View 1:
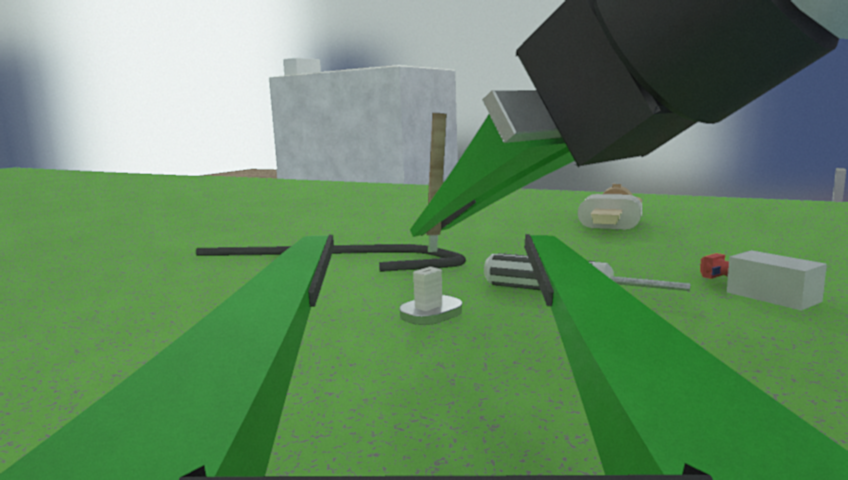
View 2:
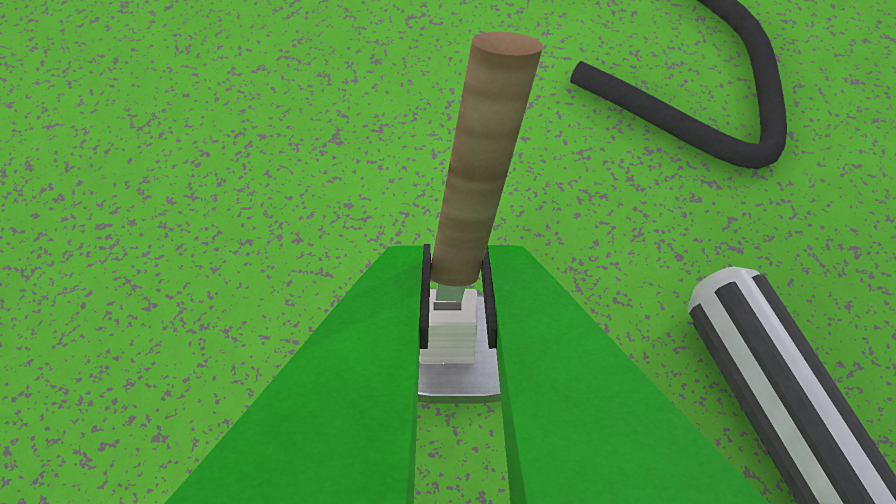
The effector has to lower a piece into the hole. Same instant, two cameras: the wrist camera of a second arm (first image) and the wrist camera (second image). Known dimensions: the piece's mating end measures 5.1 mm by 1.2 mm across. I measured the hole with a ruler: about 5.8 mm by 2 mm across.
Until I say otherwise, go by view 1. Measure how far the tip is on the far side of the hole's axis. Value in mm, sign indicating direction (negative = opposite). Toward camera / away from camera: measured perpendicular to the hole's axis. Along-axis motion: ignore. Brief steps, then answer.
View 1: tip at (432, 251), hole at (427, 270)
View 2: tip at (448, 298), hole at (447, 306)
Let g be the gap along the axis, d the offset away from view 1's camera, and s the offset to the right in view 1
s ≈ 2.9 mm
In view 1 it looks 9.4 mm out along the axis: 0.96 g + 0.27 d = 9.4
In view 2 it looks 0.2 mm across the axis (right is positive): 0.68 d + 0.74 s = 0.2
Solving: g = 10.6 mm, d = -2.9 mm
So: -2.9
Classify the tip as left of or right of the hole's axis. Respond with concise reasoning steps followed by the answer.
Tip at (432, 251), hole at (427, 270)
Gap along the axis ≈ 10.5 mm
Pushed straight in, it lands at (433, 271)
Its miss has a component of 5.8 px right
Scale that way ≈ 1.99 px/mm
Offset = 5.8 / 1.99 = 2.9 mm
So: Right
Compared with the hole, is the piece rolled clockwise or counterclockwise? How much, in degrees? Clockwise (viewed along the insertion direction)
0 degrees
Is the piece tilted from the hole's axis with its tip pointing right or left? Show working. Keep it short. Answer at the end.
Tip at (432, 251)
50 mm back along its center line: (437, 149)
If it were straight, that would be at (429, 149)
The difference has a component of 8.7 px right
At about 2.09 px/mm, that's 8.7 / 2.09 = 4.2 mm
Its upper end leans asin(4.2 / 50) = 5° that way, so its tip points left
So: Left
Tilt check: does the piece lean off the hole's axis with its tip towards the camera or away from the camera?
Towards
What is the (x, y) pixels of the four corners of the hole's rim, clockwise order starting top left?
(421, 271), (430, 269), (432, 269), (424, 272)
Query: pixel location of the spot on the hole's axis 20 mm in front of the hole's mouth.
(426, 231)
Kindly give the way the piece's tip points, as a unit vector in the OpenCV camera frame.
[-0.05, 0.99, 0.15]
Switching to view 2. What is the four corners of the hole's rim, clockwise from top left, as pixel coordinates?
(433, 302), (461, 301), (461, 310), (433, 310)
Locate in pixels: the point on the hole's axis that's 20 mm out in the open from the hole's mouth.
(447, 254)
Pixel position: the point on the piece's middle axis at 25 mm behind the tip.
(465, 227)
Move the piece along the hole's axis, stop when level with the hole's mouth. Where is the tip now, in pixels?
(448, 323)
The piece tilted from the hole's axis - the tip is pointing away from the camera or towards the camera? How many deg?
0 degrees
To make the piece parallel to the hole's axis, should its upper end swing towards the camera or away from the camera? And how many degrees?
0 degrees
